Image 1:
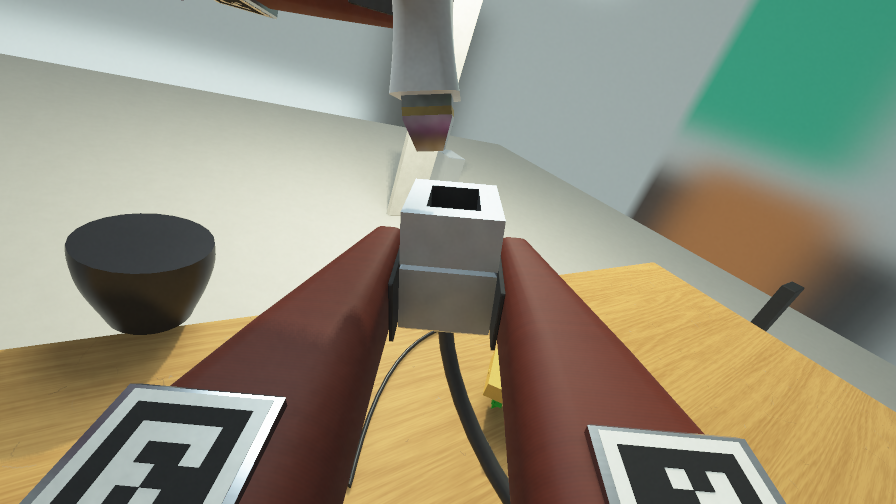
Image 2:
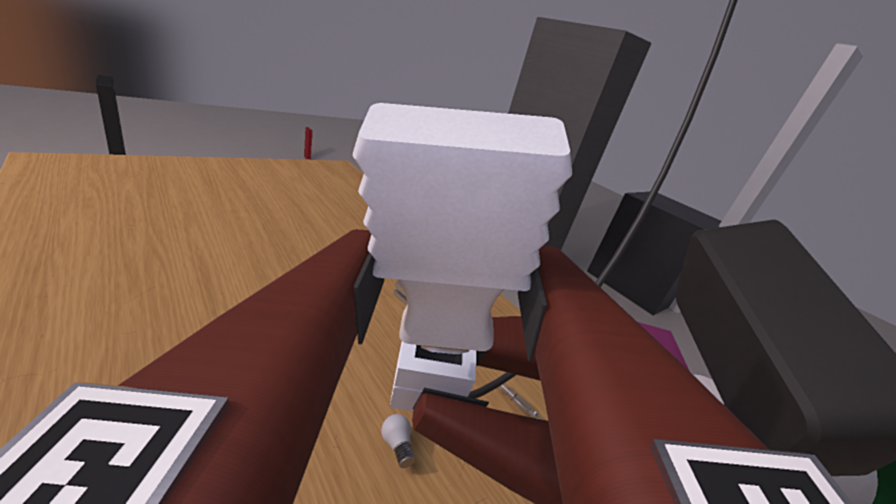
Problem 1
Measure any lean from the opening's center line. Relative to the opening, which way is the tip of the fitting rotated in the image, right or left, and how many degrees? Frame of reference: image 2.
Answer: Right, 7 degrees

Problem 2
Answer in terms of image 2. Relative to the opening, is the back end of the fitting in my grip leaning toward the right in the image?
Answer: No

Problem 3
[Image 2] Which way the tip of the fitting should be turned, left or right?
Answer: It should be turned to the left.

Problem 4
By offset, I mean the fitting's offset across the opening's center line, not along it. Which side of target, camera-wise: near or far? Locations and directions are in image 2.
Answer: Near.

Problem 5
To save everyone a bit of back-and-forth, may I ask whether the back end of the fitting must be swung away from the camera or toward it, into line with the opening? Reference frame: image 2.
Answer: Away

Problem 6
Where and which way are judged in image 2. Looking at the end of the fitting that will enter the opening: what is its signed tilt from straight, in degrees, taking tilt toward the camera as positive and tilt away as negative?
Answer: -8°

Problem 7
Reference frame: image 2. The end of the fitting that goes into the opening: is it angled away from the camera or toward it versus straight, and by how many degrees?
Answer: Away from the camera, 8°
